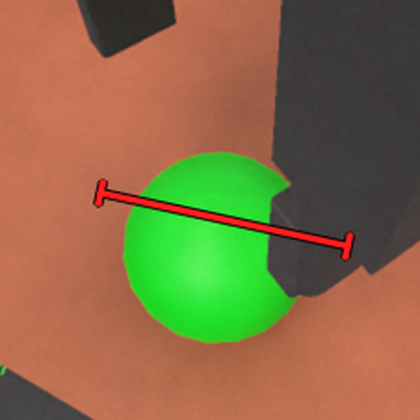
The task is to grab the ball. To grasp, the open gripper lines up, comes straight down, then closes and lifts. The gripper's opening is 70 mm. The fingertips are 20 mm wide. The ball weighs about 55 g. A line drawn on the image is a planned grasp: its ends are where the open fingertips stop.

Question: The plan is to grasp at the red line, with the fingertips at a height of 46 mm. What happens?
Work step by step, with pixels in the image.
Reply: Open fingertips: (100, 192) and (347, 246)
Way in: clear.
The fingers overlap it by 10 mm from their tips.
They meet a corner or a slope.
That's too steep for friction to hold.
Answer: It slips out of the fingers as they lift.
